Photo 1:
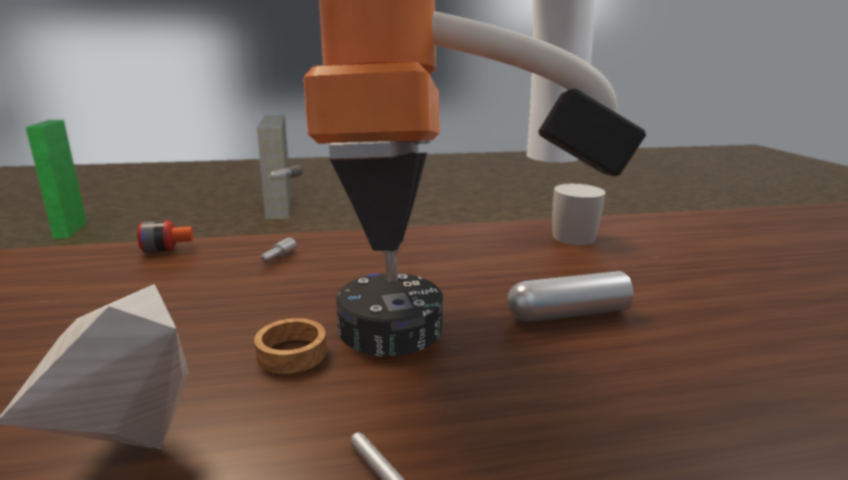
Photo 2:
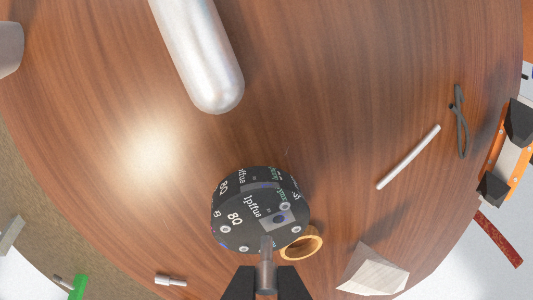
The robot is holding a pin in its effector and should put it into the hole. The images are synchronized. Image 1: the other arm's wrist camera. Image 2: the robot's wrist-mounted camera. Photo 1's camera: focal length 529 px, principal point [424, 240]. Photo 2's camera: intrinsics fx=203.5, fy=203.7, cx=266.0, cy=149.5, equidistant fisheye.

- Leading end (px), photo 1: [392, 282]
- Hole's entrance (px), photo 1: [398, 302]
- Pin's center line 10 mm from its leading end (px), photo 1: [391, 262]
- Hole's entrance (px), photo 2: [278, 219]
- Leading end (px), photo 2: [266, 236]
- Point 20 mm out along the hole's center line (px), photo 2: [288, 251]
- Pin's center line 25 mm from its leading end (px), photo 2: [266, 282]
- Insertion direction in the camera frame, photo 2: [-0.17, -0.47, 0.86]
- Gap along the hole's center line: 6.9 mm
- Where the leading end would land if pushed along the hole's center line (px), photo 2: [264, 226]
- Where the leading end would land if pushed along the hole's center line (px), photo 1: [392, 294]

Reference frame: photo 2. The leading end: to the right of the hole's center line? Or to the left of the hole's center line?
Left

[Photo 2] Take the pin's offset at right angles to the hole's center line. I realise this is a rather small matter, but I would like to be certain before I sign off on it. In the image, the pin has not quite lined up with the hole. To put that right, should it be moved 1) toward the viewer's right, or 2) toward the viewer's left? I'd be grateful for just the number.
1

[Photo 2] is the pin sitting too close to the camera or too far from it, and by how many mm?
too far from the camera, 2.7 mm

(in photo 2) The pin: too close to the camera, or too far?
Too far

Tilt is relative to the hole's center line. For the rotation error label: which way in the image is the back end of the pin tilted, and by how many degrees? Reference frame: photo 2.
Left, 10°
